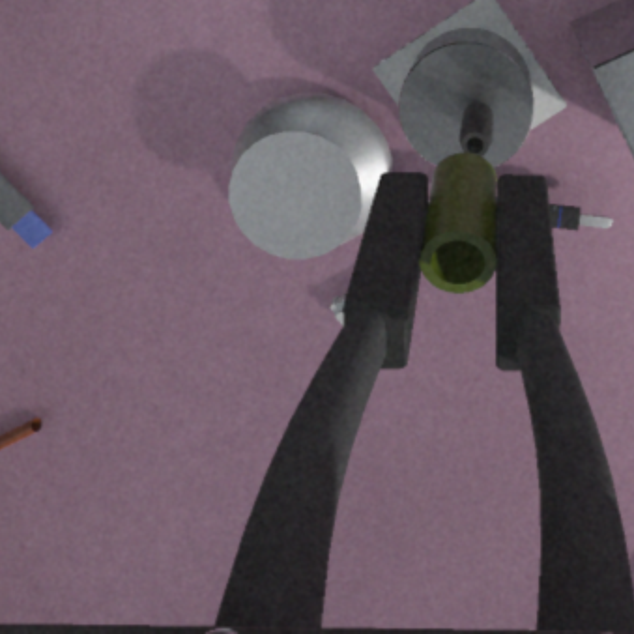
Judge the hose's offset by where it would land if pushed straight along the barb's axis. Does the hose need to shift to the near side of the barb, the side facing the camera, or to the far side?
far

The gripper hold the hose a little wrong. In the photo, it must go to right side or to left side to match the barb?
Right side

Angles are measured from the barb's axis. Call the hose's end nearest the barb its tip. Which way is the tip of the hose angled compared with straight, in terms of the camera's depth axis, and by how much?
Toward the camera, 11.8°
